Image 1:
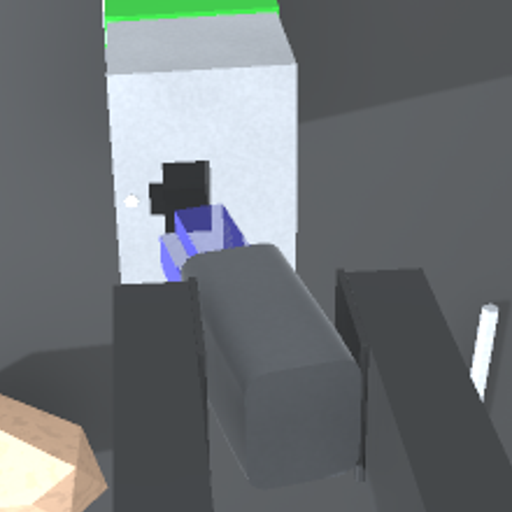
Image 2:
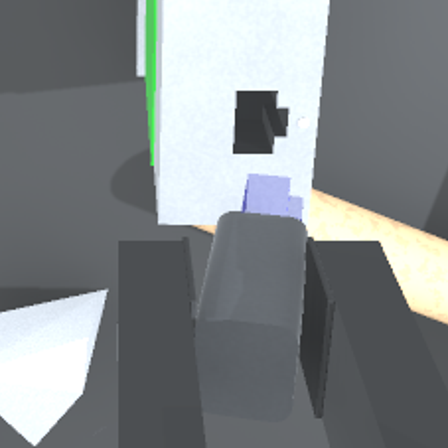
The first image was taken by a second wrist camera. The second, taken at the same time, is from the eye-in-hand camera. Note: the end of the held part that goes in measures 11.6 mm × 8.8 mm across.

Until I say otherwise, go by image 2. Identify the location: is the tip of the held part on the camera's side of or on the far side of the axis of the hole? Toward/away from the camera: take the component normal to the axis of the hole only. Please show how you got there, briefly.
Image 2: tip at [267, 206], hole at [255, 122]
Image 1: tip at [199, 244], hole at [187, 197]
Let g be the gap along the axis, d the offset away from image 2's camera, and s the offset to the right in image 2
s ≈ -1.9 mm
In image 2 it looks 13.4 mm out along the axis: 0.43 g + 0.9 d + 0.01 s = 13.4
In image 1 it looks 6.5 mm out along the axis: 0.46 g - 0.86 d + 0.21 s = 6.5
Solving: g = 22.6 mm, d = 4.1 mm
=> far side
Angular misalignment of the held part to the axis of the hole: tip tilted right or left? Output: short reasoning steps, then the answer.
Tip at [267, 206]
30 mm back along its center line: [251, 317]
If it were straight, that would be at [297, 317]
The difference has a component of 44.9 px left
At about 7.58 px/mm, that's 44.9 / 7.58 = 5.9 mm
Its tail end leans asin(5.9 / 30) = 11° that way, so its tip points right
=> right
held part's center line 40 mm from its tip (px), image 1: [299, 419]
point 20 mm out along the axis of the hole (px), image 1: [195, 263]
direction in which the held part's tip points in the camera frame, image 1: [-0.20, -0.40, 0.89]
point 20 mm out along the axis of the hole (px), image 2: [270, 174]
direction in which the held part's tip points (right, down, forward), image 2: [0.20, -0.44, 0.88]
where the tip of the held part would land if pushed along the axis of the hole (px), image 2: [250, 145]
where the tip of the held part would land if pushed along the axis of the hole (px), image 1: [190, 171]
